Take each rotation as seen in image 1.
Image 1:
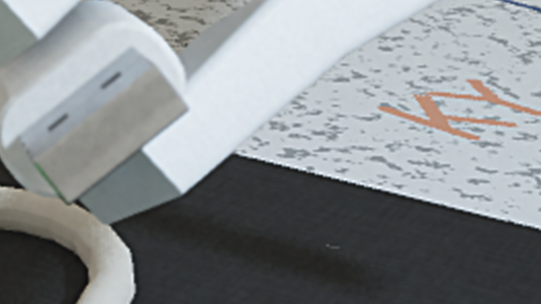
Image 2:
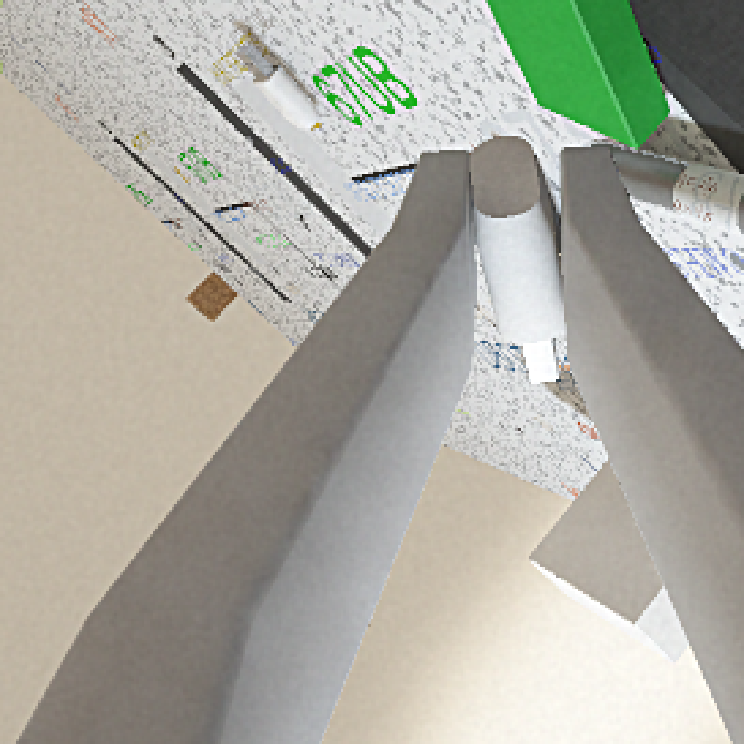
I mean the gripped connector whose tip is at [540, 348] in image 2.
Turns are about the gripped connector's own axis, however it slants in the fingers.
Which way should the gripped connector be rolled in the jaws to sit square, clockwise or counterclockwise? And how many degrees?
counterclockwise, 5°
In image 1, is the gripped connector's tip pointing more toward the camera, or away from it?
toward
